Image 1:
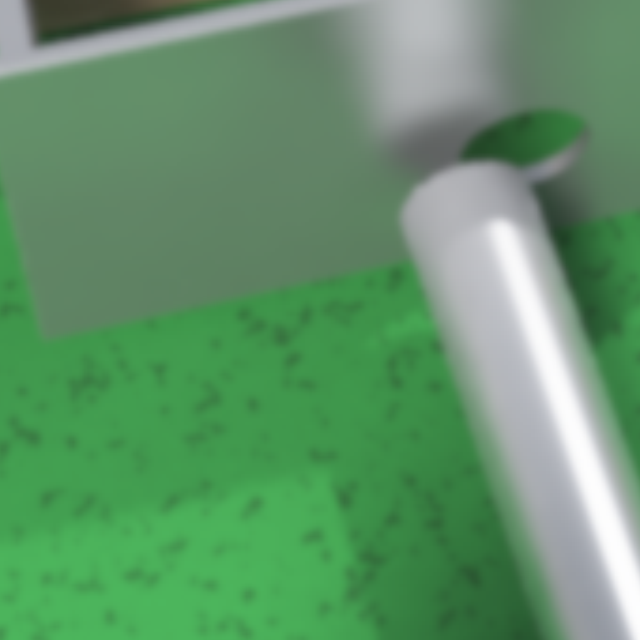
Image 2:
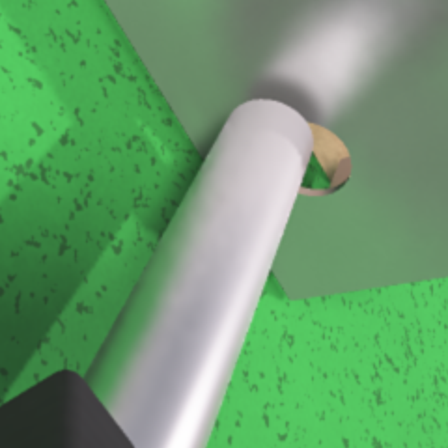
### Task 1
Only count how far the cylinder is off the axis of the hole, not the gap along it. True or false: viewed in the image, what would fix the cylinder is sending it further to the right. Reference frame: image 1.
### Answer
True
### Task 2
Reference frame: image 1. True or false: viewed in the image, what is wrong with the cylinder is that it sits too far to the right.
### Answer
False
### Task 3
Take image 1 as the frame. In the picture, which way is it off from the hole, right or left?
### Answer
left
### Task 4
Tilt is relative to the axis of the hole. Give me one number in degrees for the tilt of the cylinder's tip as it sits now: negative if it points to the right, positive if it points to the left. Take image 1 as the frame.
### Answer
+3°
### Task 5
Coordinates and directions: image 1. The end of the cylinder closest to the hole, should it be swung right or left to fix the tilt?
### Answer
It should be swung right.
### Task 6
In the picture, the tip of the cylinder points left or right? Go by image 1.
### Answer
left
